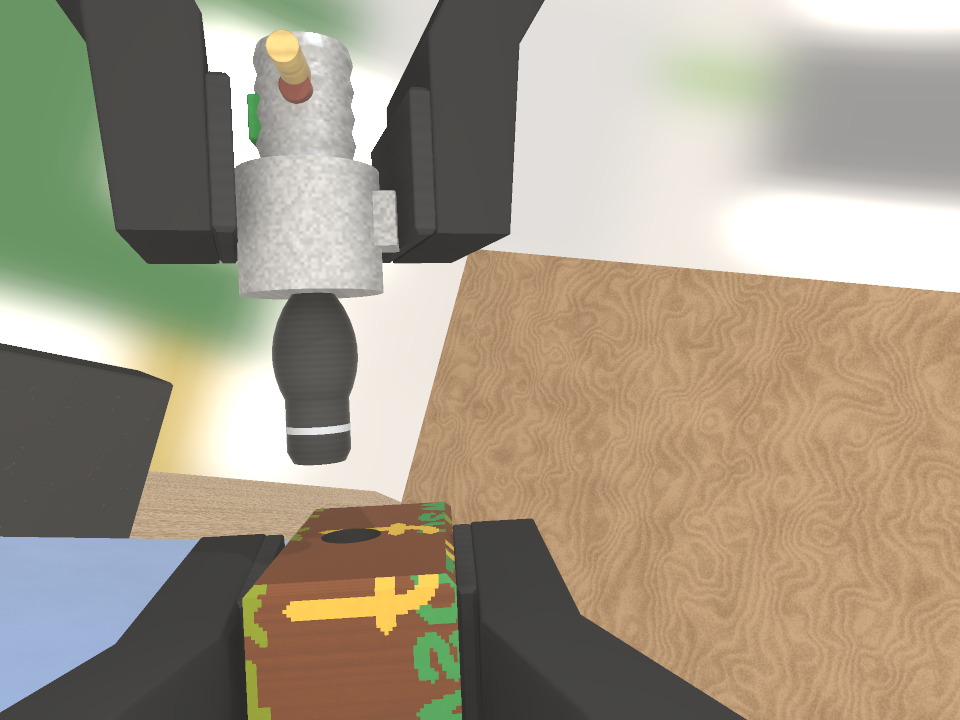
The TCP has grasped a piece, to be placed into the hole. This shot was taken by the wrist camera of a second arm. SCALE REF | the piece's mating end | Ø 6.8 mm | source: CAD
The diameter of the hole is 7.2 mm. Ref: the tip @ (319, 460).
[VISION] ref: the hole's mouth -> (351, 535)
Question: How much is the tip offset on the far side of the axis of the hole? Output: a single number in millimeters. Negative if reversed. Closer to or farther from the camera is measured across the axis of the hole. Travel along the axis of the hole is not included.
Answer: -9.0
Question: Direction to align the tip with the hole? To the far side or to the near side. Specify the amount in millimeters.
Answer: 9.0 mm to the far side
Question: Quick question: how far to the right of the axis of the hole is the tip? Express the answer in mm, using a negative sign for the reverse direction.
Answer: -3.1
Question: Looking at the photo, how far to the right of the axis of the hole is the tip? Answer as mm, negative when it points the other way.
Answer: -3.1
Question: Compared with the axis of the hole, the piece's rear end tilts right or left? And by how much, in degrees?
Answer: 0.2° right
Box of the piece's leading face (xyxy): [293, 456, 346, 465]
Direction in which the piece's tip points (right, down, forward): [0.04, 1.00, 0.02]
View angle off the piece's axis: 81.6°
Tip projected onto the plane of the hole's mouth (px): (324, 557)
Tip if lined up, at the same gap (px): (347, 449)
